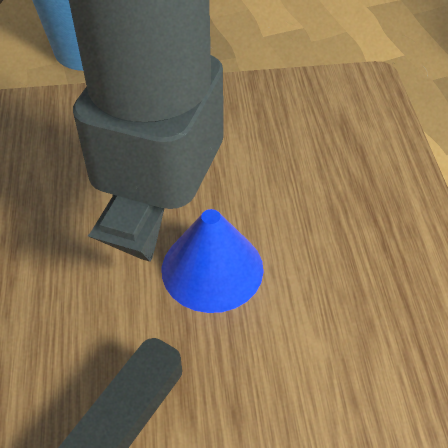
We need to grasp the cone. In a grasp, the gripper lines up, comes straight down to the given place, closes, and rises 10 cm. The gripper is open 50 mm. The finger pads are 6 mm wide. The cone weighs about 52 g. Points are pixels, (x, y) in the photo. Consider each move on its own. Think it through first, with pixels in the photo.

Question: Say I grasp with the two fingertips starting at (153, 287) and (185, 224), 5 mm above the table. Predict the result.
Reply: Way in: clear.
The fingers overlap it by 8 mm from their tips.
They meet a corner or a slope.
That's too steep for friction to hold.
Answer: It slips out as the fingers close.

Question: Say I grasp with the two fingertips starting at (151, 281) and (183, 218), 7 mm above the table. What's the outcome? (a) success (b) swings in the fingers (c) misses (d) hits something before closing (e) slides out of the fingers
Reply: Way in: clear.
The fingers overlap it by 3 mm from their tips.
They meet a corner or a slope.
That's too steep for friction to hold.
Answer: e
